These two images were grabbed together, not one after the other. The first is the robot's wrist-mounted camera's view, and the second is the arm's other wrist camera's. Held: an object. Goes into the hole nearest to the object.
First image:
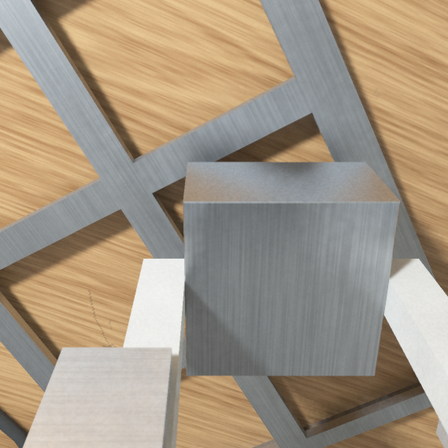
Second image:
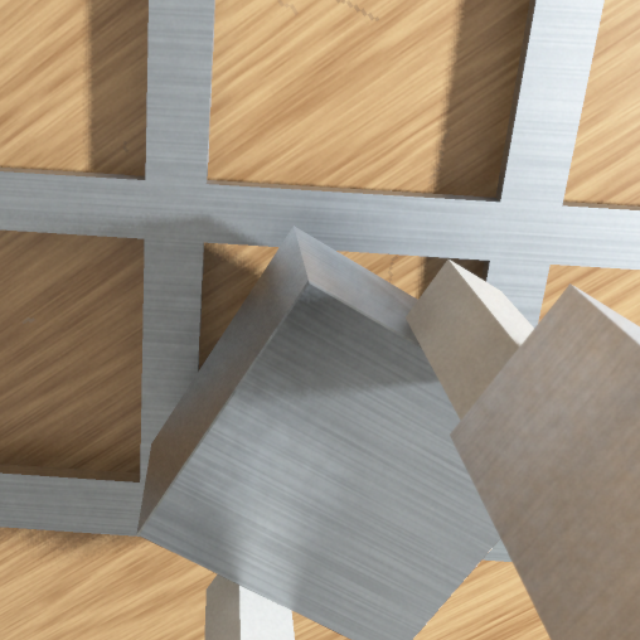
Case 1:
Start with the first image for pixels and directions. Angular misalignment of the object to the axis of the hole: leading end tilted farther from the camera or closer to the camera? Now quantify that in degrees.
farther, 2.2°
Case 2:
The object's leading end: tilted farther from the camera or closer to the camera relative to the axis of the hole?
farther
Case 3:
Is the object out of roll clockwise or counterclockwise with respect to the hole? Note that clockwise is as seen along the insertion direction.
clockwise
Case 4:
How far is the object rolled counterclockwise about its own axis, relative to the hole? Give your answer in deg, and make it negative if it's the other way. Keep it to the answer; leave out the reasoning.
-28.0
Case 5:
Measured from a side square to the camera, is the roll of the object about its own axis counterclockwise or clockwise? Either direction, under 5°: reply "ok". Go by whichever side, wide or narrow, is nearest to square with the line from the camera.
clockwise
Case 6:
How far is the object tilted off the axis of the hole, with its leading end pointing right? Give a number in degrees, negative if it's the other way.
0.5
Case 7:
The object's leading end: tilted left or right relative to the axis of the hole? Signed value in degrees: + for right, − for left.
0.5
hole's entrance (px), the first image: (268, 224)
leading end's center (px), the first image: (272, 241)
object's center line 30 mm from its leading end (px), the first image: (284, 290)
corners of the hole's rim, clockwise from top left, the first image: (151, 193), (312, 112), (377, 253), (230, 318)
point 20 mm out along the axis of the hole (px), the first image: (275, 253)
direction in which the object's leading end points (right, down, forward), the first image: [0.00, -0.37, 0.93]
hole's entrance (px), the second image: (332, 380)
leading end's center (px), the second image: (333, 403)
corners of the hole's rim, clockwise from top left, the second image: (203, 242), (490, 260), (447, 503), (192, 486)
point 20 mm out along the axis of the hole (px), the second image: (340, 424)
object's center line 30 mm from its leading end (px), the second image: (354, 482)
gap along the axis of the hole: 11 mm
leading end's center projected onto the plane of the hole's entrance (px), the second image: (329, 379)
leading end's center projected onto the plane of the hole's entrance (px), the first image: (268, 226)
